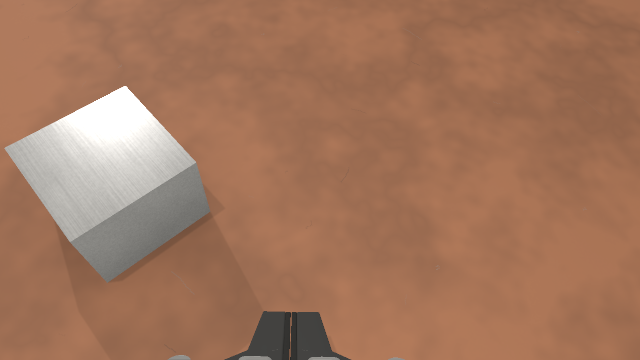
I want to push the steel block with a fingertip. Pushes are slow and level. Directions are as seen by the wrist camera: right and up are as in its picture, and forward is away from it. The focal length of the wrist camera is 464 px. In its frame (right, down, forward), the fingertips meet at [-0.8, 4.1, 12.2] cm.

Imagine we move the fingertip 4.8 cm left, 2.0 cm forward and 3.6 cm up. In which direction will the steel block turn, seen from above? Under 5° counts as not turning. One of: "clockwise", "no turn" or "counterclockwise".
no turn
